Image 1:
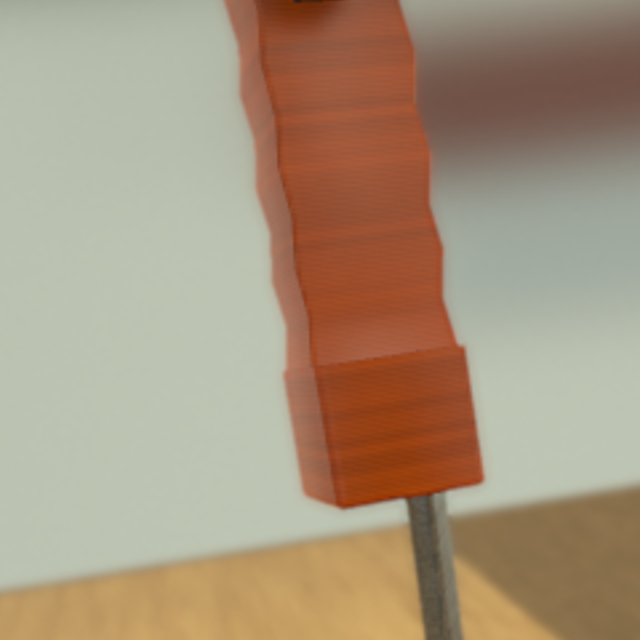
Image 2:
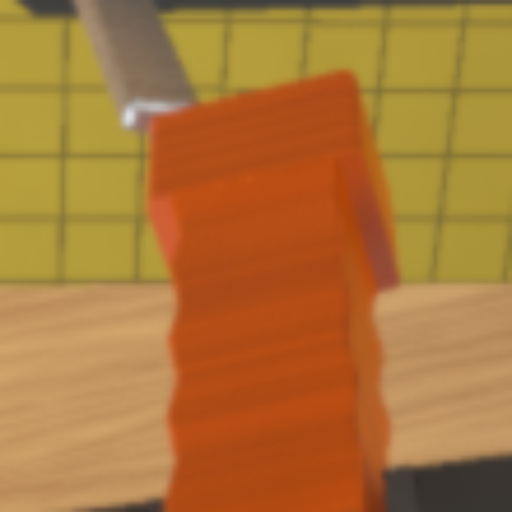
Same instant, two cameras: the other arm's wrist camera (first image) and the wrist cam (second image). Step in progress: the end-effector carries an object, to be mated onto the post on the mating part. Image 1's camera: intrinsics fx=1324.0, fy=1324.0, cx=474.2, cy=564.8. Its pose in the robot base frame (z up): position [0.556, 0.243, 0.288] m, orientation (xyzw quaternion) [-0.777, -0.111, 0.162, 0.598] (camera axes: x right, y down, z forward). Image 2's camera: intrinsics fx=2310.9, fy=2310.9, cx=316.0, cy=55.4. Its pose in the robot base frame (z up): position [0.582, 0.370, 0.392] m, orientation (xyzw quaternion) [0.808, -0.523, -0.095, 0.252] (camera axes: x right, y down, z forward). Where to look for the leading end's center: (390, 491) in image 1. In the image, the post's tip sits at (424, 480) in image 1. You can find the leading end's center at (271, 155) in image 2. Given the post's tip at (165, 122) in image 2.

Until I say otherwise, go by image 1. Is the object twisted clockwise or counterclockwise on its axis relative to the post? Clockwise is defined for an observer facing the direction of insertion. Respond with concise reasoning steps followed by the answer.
Across its leading end, its midline runs from (319, 504) to (459, 479)
Matched to the post, that would run from (321, 500) to (461, 482)
So it's rolled about 30° counterclockwise
So: counterclockwise
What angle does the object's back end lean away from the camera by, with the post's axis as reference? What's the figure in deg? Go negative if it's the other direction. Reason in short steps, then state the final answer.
If it were straight, the object would be seen about 71° from end-on
It's seen about 84° from end-on
Its back end leans 84 - 71 = 13° farther from the camera, so its leading end points closer to the camera
So: 13
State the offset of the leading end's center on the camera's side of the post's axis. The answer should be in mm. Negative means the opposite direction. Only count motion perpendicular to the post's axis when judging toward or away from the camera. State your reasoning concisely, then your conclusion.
Image 1: leading end at (390, 491), post at (424, 480)
Image 2: leading end at (271, 155), post at (165, 122)
Let g be the gap along the axis, d the offset away from image 1's camera, and s the offset to the right in image 1
s ≈ -2.5 mm
In image 1 it looks -0.5 mm out along the axis: 0.94 g + 0.33 d = -0.5
In image 2 it looks 5.3 mm across the axis (right is positive): -0.95 d + 0.3 s = 5.3
Solving: g = 1.7 mm, d = -6.4 mm
So: 6.4
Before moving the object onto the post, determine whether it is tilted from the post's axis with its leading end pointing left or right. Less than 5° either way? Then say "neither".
neither
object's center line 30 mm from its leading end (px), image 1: (320, 49)
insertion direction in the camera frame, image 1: [0.11, 0.91, 0.39]
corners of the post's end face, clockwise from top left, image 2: (130, 103), (207, 110), (198, 140), (122, 133)
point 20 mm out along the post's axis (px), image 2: (244, 309)
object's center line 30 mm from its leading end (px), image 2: (285, 484)
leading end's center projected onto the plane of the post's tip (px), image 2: (264, 141)
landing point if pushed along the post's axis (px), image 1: (393, 514)
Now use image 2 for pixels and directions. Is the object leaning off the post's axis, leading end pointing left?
no
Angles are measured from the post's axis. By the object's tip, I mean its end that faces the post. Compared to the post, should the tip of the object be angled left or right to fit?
Left.
